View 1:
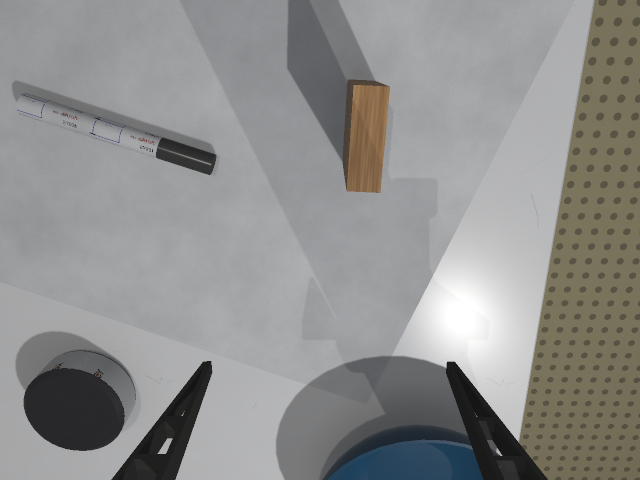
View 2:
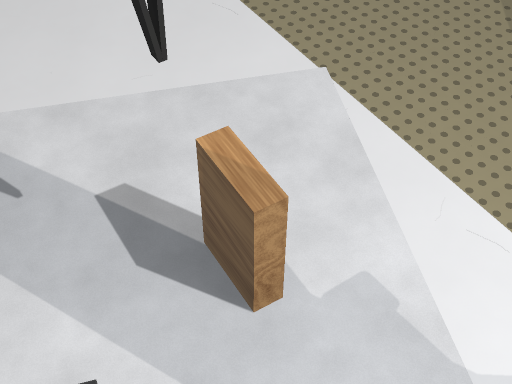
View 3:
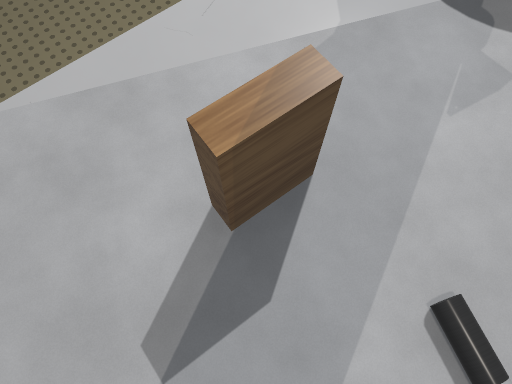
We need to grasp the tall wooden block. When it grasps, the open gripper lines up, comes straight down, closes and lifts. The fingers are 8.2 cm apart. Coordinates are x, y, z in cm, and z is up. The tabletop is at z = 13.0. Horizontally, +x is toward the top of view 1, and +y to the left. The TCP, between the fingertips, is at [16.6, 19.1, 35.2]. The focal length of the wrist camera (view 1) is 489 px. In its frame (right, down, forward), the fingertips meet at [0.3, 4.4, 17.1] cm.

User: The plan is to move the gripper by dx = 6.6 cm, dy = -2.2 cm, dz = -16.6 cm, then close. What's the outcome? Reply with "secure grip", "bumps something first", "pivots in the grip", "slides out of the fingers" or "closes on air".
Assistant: secure grip

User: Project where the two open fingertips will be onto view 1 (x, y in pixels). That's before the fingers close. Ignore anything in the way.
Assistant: [297, 120] and [430, 120]
